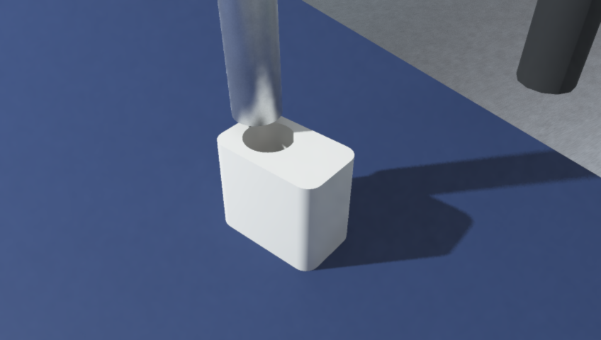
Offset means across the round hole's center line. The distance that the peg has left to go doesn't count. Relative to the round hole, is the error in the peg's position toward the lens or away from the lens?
Away from the lens

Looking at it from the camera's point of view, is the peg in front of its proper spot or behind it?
behind

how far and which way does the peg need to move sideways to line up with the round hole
6 mm right

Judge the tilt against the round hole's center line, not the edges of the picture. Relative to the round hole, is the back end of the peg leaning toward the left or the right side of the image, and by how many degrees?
Toward the left side, 2 degrees

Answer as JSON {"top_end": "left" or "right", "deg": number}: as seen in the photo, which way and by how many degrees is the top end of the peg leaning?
{"top_end": "left", "deg": 2}

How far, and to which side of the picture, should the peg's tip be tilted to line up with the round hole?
2° to the left

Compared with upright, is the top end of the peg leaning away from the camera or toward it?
toward

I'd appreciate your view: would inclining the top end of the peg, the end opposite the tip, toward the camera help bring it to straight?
No
